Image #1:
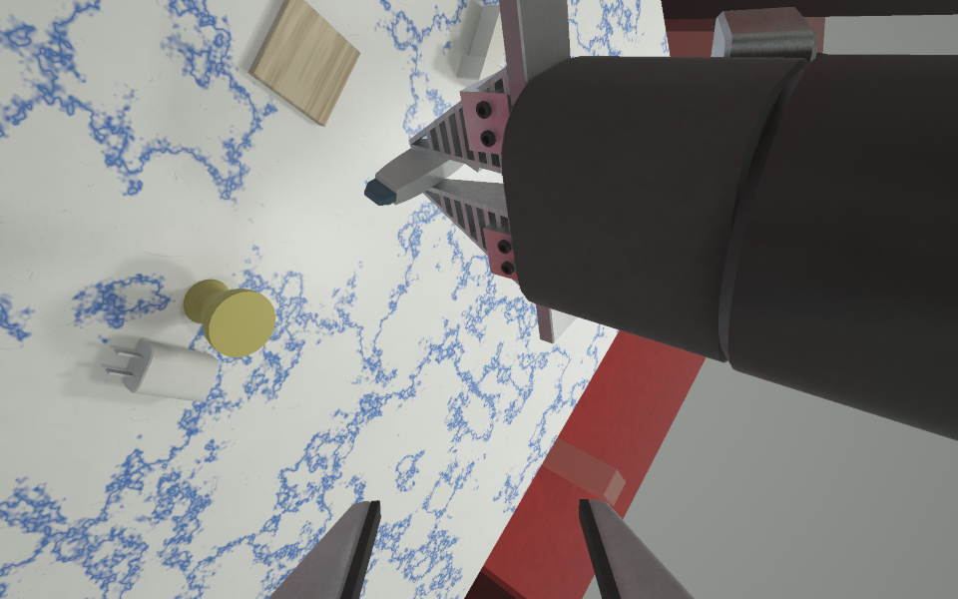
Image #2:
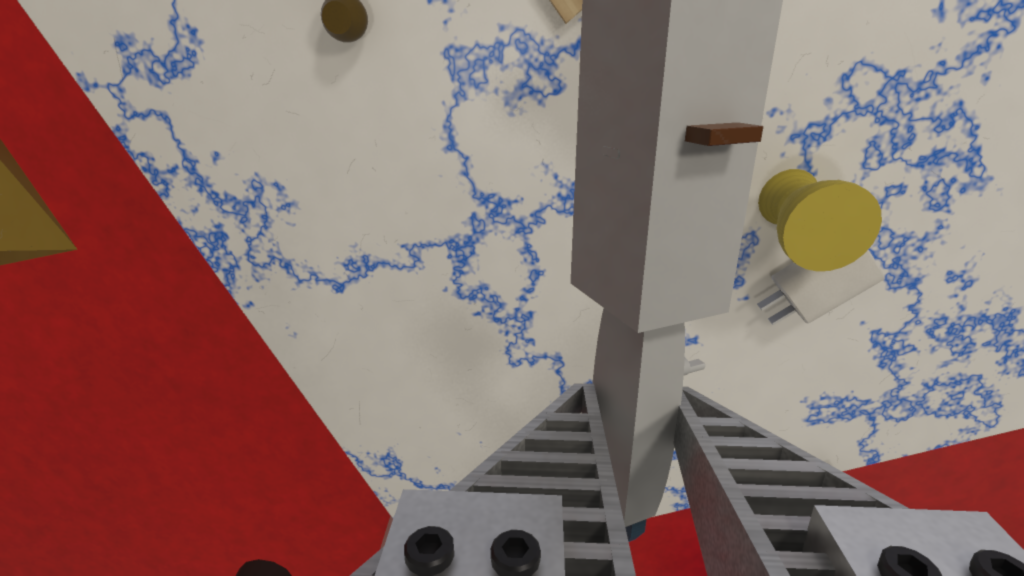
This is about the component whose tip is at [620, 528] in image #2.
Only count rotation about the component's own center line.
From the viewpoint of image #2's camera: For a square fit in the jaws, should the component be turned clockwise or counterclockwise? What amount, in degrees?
Clockwise, 26°
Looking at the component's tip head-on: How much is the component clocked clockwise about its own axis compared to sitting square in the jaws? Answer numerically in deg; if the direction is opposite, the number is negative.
+26
